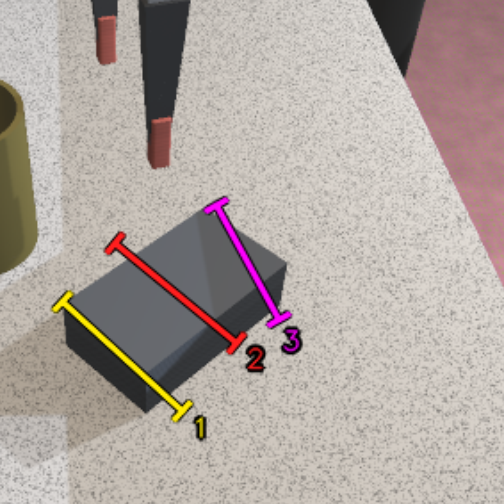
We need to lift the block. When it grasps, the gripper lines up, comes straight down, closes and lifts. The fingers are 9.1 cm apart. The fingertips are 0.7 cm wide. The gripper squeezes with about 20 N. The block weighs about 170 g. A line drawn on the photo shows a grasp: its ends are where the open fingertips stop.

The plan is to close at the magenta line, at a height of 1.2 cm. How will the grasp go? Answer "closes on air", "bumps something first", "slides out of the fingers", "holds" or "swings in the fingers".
slides out of the fingers
